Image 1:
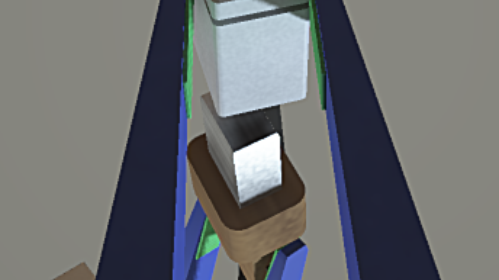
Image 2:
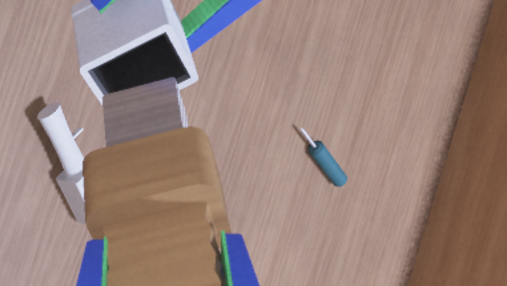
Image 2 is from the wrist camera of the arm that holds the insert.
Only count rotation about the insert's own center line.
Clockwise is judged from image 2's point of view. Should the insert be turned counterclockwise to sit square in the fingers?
No
